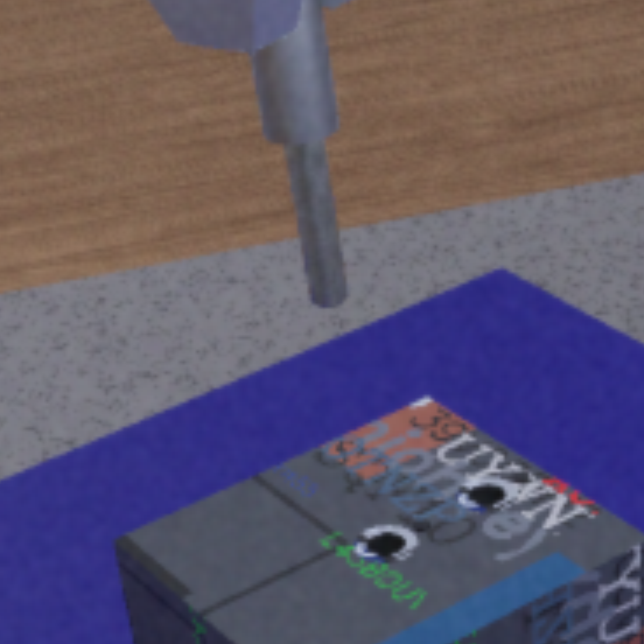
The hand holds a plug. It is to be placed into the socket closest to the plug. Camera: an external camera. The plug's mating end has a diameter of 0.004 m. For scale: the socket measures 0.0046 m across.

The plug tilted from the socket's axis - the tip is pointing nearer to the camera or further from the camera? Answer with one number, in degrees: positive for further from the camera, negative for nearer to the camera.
-2.9

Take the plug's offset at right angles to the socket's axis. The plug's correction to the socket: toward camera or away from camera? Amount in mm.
Away from camera, 1 mm.

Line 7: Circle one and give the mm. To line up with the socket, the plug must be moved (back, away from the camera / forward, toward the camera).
Back, away from the camera, 1 mm

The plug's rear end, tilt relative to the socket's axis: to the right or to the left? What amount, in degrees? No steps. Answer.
left, 3.4°

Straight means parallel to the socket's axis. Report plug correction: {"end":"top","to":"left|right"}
{"end":"top","to":"right"}
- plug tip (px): (330, 301)
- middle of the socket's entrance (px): (385, 544)
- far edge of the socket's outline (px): (384, 532)
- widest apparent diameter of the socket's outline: 40 px
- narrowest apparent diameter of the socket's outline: 23 px
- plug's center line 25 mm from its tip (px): (289, 57)
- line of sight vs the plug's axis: 65.0°

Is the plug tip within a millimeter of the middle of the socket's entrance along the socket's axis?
no
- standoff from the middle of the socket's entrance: 31 mm
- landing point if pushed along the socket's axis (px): (355, 553)
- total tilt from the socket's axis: 4.4°
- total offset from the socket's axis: 4 mm
